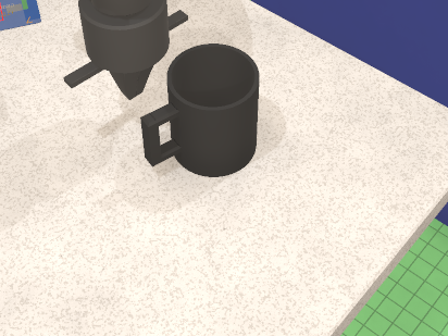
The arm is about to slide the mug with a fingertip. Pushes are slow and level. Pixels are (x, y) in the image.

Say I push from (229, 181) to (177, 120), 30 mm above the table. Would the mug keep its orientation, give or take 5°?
No
